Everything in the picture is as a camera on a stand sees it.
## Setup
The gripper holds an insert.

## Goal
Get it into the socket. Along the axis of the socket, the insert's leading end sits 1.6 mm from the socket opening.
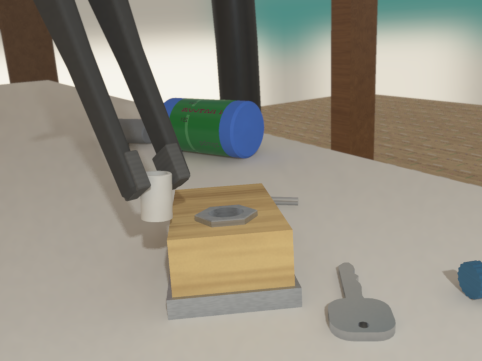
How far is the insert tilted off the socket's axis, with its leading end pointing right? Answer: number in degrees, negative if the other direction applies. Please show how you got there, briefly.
Leading end at (156, 217)
10 mm back along its center line: (156, 193)
If it were straight, that would be at (154, 193)
The difference has a component of 1.7 px right
At about 2.53 px/mm, that's 1.7 / 2.53 = 0.7 mm
Its tail end leans asin(0.7 / 10) = 4° that way, so its leading end points left
Answer: -4
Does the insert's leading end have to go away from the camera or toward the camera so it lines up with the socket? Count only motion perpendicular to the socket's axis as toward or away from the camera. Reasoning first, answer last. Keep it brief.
Leading end at (156, 217), socket at (226, 212)
Gap along the axis ≈ 1.6 mm
Pushed straight in, it lands at (157, 221)
Its miss has a component of 3.4 px toward the camera
Scale that way ≈ 0.64 px/mm
Offset = 3.4 / 0.64 = 5.3 mm
Answer: away
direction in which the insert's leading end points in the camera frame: [-0.01, 0.98, 0.19]
